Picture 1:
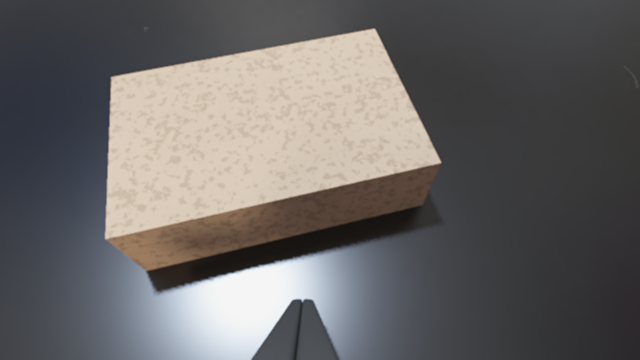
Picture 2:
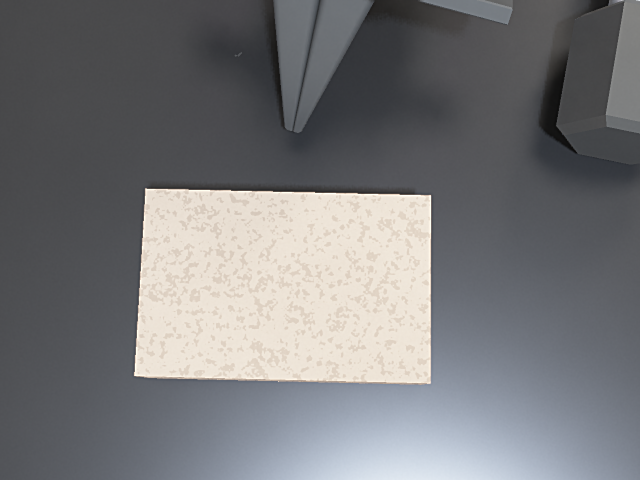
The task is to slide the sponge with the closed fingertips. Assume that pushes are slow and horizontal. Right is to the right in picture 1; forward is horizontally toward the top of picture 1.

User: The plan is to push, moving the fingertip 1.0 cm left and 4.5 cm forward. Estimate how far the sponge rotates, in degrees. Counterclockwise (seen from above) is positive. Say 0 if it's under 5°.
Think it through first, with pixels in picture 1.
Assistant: The push goes from (302, 303) to (277, 171).
In picture 1, it goes mostly up.
The center of mass is at (268, 141).
The push's line passes through the center of mass.
Pushing up, through the center of mass, slides it with almost no turn.
Answer: 0
